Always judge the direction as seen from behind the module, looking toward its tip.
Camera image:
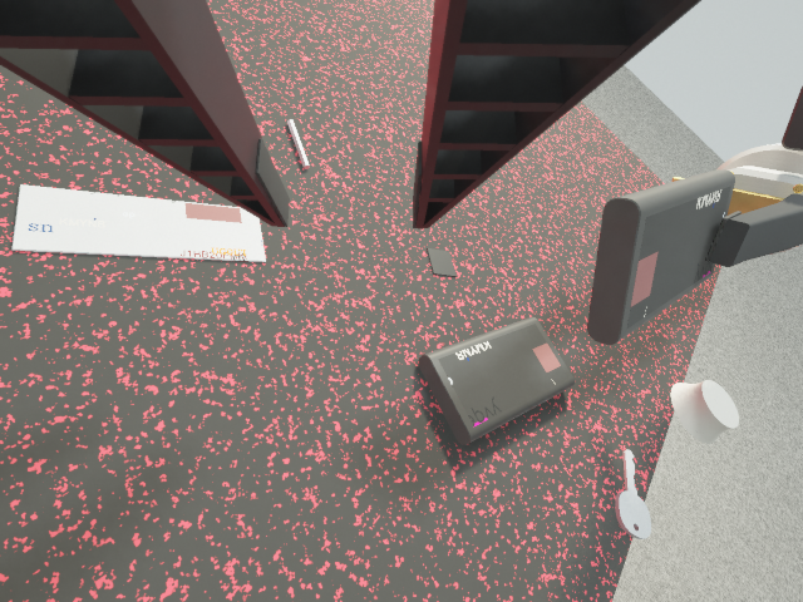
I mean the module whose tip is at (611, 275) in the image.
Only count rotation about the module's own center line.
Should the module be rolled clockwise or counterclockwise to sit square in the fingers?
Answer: Counterclockwise
